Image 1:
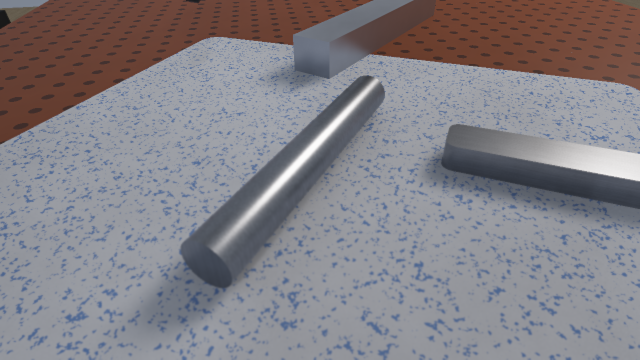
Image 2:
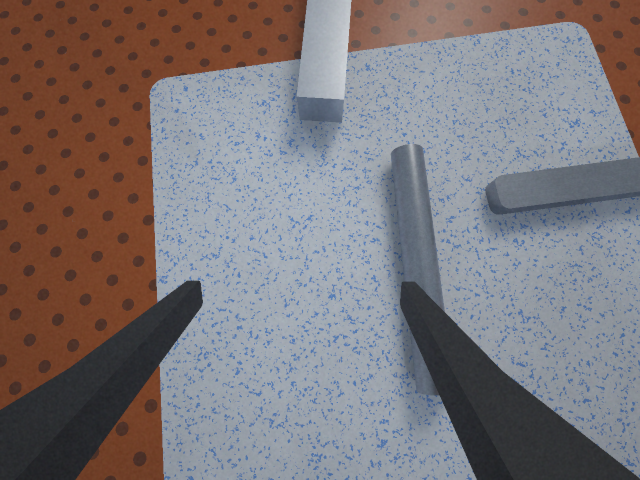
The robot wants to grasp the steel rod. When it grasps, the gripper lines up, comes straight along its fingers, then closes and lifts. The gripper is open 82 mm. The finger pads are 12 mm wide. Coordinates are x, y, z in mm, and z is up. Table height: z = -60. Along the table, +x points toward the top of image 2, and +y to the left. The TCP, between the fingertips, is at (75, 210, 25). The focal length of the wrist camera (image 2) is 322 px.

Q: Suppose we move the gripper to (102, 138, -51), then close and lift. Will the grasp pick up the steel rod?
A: Yes.

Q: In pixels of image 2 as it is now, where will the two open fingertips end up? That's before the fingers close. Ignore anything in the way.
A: (356, 258) and (481, 258)
